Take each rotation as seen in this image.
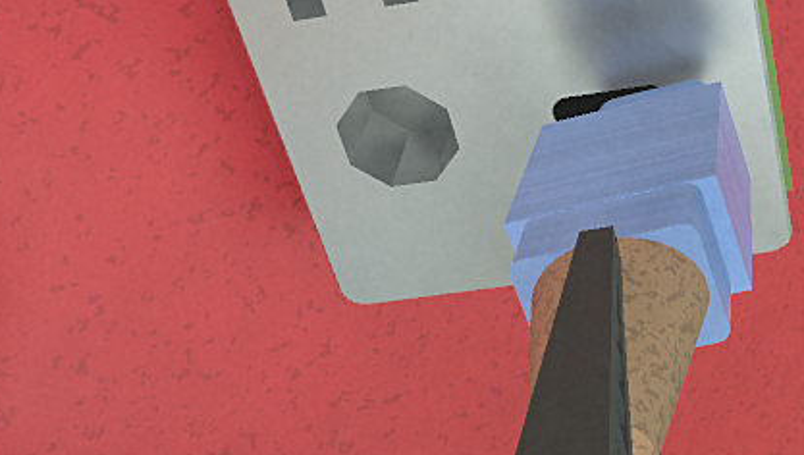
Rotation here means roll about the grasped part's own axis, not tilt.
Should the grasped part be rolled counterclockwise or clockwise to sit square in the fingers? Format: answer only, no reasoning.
clockwise
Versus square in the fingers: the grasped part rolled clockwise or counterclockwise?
counterclockwise
